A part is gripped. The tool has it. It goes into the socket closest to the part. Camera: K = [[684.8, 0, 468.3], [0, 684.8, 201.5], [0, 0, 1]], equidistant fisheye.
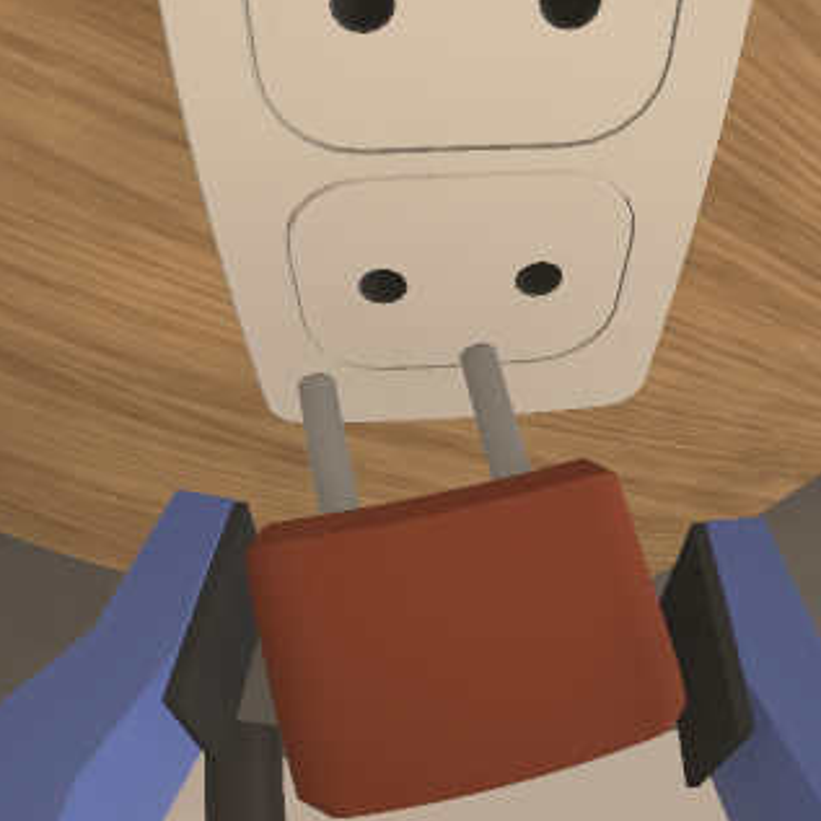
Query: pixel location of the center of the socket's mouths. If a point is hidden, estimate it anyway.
(461, 283)
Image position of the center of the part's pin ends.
(396, 364)
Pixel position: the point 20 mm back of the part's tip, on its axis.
(436, 533)
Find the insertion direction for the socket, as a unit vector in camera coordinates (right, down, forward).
[-0.09, -0.62, 0.78]
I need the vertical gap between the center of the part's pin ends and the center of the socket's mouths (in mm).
9
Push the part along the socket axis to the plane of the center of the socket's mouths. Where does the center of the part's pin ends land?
(395, 307)
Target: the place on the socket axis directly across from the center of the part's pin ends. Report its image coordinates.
(468, 340)
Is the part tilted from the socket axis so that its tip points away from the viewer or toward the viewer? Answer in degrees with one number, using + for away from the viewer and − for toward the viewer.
-17.5
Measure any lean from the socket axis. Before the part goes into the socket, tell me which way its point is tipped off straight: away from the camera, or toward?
Toward
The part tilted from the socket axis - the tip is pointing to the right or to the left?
Left
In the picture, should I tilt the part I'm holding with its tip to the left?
No
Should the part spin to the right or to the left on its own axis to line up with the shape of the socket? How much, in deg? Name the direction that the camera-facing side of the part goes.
0.8° left
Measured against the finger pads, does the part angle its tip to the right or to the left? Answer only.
Left
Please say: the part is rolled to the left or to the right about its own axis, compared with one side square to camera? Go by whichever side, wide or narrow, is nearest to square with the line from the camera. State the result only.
Right
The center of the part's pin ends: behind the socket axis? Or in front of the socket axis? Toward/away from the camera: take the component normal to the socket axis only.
Behind
